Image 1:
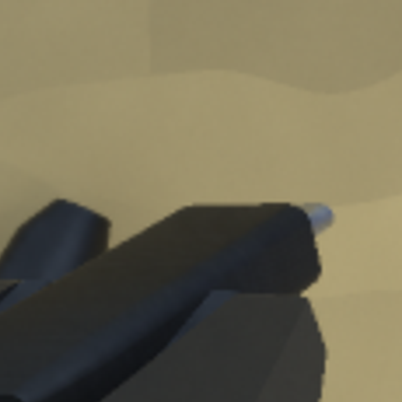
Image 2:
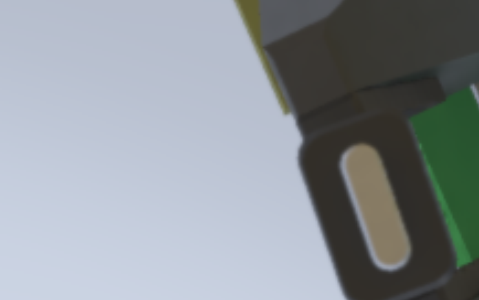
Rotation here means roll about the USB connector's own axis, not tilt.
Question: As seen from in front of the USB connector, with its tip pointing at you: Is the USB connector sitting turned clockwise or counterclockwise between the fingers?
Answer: Clockwise
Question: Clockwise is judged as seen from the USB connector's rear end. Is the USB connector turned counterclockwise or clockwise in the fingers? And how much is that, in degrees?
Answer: Counterclockwise, 5 degrees
